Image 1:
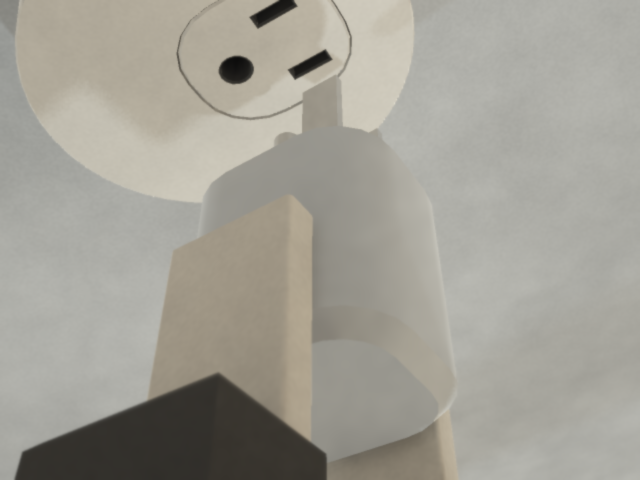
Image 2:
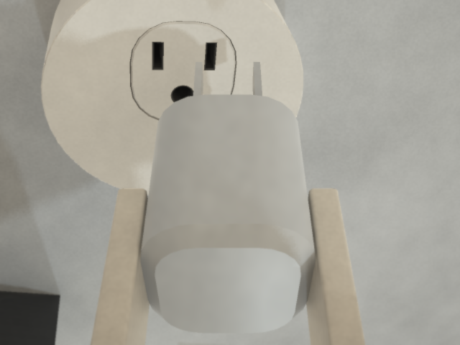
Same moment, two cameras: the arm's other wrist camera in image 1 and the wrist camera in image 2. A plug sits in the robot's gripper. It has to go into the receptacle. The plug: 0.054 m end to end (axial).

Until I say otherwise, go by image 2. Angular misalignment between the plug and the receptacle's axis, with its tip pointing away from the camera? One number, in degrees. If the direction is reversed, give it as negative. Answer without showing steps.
-5
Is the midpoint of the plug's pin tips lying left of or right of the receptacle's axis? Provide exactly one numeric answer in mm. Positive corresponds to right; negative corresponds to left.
10
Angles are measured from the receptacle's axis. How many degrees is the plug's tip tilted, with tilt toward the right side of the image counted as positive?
9°
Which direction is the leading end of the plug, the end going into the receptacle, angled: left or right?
right
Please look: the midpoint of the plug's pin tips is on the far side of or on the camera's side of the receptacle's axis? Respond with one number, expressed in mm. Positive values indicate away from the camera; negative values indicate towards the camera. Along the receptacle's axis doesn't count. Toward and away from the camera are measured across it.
0
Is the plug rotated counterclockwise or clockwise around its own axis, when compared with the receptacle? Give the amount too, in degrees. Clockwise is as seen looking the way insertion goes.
counterclockwise, 6°
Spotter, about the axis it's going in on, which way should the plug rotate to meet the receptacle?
Clockwise
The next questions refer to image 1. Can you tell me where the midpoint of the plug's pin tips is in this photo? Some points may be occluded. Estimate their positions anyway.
(316, 126)
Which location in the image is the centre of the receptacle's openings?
(266, 53)
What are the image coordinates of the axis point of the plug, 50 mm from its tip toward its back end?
(316, 382)
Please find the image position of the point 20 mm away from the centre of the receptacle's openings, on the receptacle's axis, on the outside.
(283, 133)
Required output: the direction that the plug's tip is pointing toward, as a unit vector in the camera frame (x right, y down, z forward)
[0.00, -0.72, 0.69]
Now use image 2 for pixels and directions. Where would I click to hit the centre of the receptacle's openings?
(183, 75)
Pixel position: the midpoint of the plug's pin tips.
(227, 90)
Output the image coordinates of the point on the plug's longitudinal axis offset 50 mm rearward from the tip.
(227, 274)
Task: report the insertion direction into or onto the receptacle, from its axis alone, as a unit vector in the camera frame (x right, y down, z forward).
[-0.15, -0.63, 0.76]
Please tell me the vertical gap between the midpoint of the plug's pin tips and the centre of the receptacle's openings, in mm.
12 mm
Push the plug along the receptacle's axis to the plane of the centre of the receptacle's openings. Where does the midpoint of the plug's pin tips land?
(220, 65)
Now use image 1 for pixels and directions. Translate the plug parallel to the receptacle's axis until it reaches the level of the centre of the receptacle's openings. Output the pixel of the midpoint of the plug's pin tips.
(305, 81)
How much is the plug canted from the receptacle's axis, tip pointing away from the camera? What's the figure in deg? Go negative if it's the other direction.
5
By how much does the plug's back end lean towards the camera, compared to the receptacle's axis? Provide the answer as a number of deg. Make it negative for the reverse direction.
5
